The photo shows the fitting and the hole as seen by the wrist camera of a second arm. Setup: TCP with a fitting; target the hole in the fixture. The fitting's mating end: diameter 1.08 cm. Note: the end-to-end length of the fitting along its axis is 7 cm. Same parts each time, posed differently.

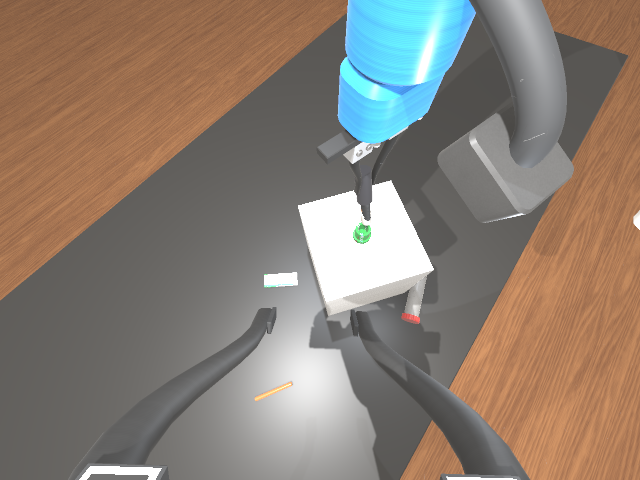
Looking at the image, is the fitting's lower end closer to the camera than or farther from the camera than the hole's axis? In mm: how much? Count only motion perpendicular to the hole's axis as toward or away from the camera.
farther, 2 mm
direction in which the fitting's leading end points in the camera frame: [0.19, 0.57, 0.80]
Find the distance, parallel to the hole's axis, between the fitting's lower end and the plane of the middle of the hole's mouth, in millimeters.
Unclear from this far: roughly 1 to 31 mm. A closer look would help.

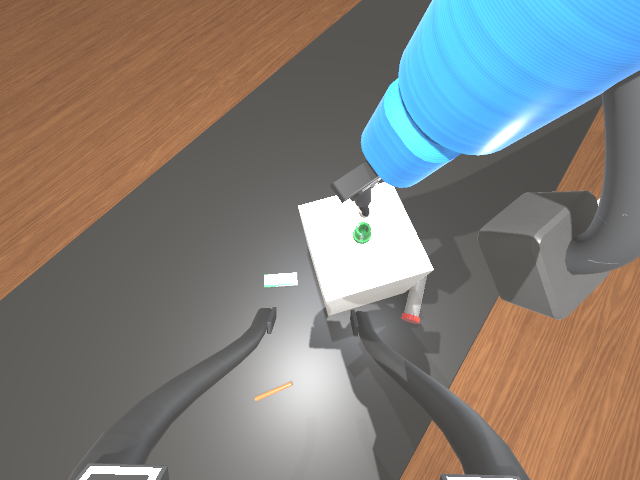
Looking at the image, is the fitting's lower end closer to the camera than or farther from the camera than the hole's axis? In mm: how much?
farther, 2 mm
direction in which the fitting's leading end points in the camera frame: [0.21, 0.26, 0.94]
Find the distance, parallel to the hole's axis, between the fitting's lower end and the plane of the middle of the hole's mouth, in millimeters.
Unclear from this far: roughly 19 to 49 mm. A closer look would help.

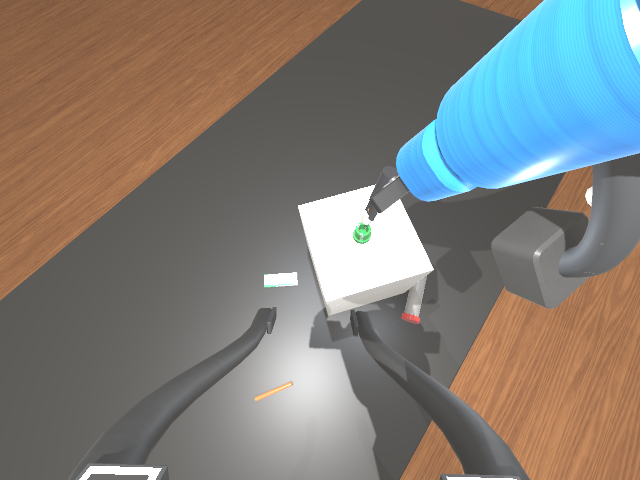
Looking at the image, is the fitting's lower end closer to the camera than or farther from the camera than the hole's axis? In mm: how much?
farther, 3 mm
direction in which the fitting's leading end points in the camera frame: [-0.16, 0.53, 0.83]
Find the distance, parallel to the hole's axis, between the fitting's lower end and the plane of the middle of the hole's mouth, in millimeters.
Unclear from this far: roughly 1 to 30 mm. A closer look would help.

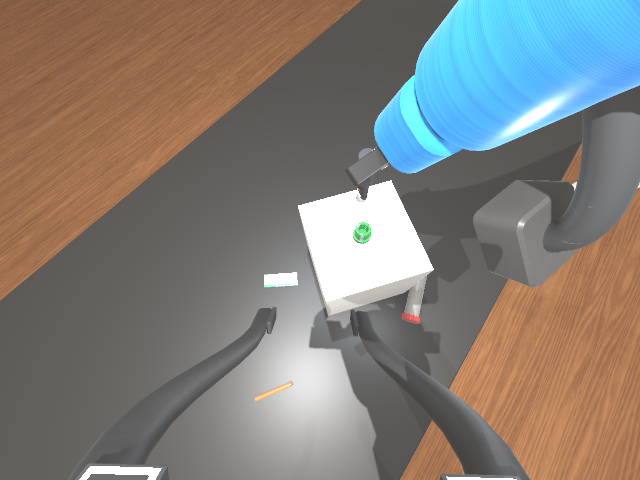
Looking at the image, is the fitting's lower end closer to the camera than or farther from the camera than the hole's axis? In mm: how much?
farther, 21 mm
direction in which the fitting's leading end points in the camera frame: [0.07, 0.34, 0.94]
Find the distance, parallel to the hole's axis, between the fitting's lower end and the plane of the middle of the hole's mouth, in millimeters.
Unclear from this far: roughly 15 to 44 mm. A closer look would help.

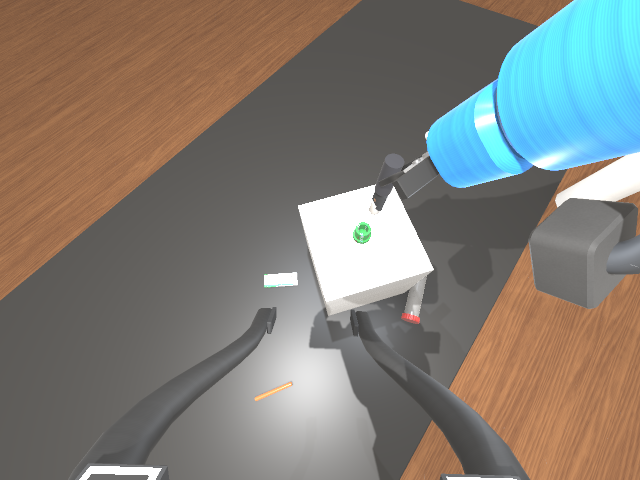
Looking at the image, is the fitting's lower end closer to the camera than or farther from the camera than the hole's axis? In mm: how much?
farther, 8 mm
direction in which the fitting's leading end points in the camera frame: [-0.04, 0.45, 0.89]
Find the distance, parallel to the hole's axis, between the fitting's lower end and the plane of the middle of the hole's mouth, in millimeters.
Unclear from this far: roughly 18 to 48 mm. A closer look would help.

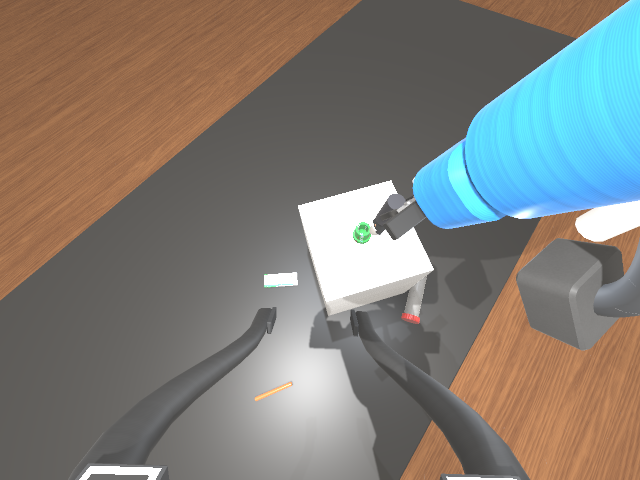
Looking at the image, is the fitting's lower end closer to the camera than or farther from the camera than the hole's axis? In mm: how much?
closer, 4 mm
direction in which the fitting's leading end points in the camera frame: [-0.06, 0.31, 0.95]
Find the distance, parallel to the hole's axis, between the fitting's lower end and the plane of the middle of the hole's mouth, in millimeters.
Unclear from this far: roughly 0 to 28 mm. A closer look would help.

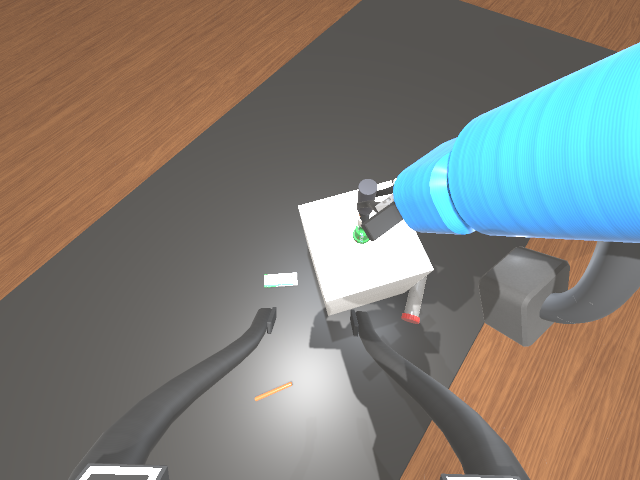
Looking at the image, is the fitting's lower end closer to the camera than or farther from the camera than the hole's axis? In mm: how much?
closer, 1 mm
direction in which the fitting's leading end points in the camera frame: [0.09, 0.36, 0.93]
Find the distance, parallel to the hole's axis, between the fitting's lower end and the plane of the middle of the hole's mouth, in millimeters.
Unclear from this far: roughly 3 to 33 mm. A closer look would help.

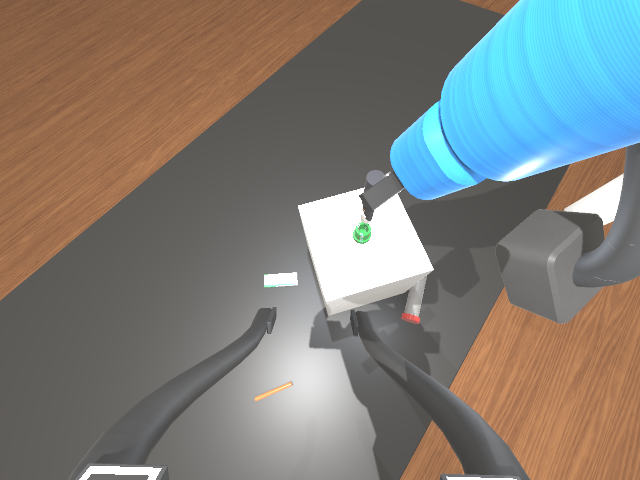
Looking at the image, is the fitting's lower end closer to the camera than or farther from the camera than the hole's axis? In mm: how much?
0 mm
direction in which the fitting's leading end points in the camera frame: [0.05, 0.39, 0.92]
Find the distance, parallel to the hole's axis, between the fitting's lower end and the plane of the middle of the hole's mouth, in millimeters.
Unclear from this far: roughly 11 to 41 mm. A closer look would help.
